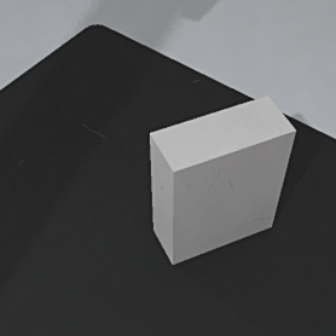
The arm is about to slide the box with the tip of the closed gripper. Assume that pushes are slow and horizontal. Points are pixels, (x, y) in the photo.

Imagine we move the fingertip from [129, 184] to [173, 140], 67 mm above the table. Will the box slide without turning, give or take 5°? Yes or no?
No
